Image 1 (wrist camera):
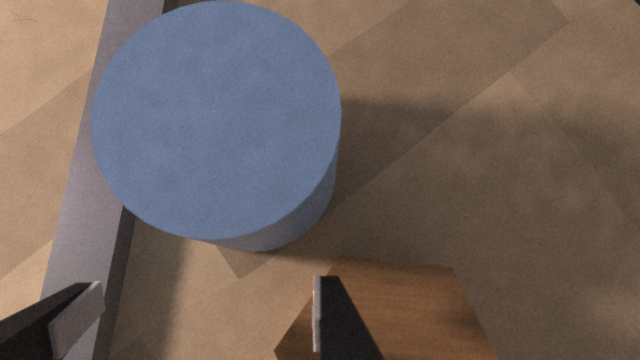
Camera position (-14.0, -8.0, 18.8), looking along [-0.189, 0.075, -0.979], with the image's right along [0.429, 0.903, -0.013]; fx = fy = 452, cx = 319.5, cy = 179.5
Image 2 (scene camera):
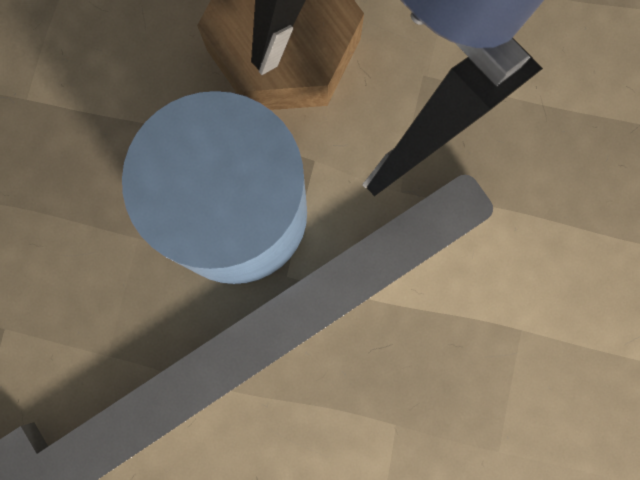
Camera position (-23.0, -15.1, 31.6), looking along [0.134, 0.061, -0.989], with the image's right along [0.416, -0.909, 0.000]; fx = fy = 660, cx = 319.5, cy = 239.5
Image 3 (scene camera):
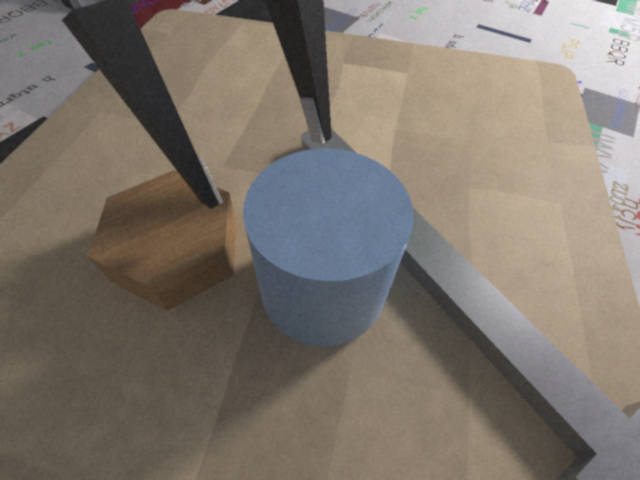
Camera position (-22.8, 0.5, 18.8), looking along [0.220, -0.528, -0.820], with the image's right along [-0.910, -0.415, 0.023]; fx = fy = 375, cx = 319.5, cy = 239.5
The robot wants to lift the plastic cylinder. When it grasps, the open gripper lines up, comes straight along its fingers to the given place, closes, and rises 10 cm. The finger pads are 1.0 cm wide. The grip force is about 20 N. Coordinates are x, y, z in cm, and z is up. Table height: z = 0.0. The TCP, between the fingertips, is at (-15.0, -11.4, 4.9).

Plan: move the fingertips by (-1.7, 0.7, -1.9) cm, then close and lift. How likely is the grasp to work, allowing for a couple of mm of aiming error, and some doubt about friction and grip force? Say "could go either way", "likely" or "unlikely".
unlikely

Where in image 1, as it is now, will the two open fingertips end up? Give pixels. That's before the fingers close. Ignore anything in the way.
(131, 238) and (312, 233)

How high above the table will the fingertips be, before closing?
3.0 cm
